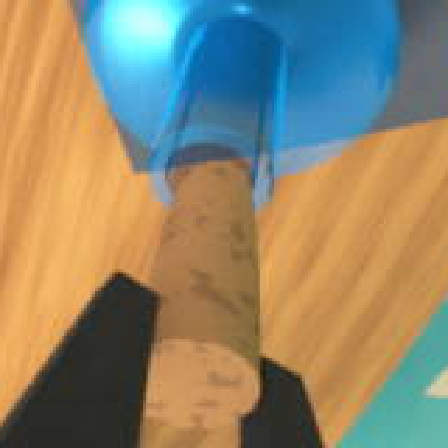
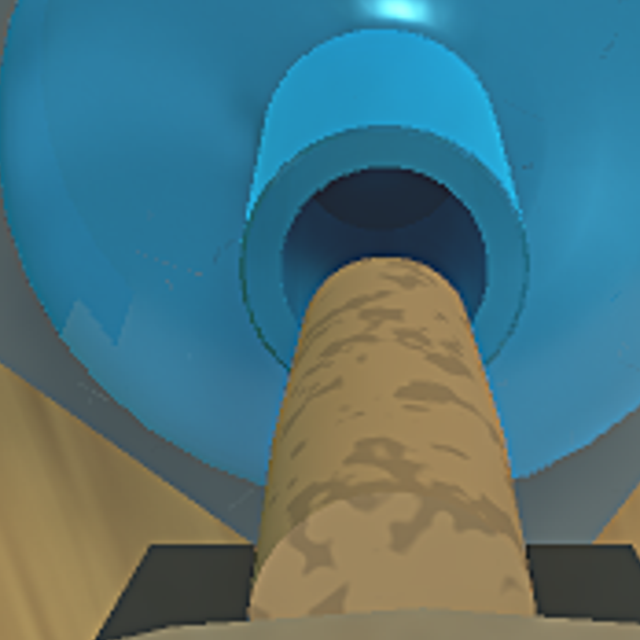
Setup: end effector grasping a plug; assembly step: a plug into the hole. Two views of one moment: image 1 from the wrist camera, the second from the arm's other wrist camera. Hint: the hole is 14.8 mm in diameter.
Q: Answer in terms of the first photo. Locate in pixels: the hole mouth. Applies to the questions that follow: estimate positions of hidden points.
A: (209, 179)
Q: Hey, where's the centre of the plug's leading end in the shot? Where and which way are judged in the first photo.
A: (215, 193)
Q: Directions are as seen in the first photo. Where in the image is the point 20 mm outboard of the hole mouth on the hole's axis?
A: (191, 260)
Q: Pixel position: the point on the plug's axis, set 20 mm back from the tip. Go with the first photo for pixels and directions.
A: (204, 273)
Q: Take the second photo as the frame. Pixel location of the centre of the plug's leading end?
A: (386, 336)
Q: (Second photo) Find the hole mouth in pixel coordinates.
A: (384, 268)
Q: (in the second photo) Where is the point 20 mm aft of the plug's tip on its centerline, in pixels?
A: (388, 459)
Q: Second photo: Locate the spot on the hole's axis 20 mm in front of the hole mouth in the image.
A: (387, 349)
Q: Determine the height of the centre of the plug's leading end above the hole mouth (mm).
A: 6.7
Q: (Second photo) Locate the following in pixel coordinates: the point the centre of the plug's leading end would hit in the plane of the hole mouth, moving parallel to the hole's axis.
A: (385, 309)
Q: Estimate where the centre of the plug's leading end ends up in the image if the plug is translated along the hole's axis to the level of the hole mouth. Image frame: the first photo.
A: (220, 168)
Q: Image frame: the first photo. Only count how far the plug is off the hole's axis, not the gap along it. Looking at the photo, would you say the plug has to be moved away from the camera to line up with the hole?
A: Yes
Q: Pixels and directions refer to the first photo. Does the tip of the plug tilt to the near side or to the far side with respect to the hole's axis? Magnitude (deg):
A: 4.8° to the far side
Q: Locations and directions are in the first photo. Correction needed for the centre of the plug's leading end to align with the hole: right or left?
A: left
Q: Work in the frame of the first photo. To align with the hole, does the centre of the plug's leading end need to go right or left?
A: left
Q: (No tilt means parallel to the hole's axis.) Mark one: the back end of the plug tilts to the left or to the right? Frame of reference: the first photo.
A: right
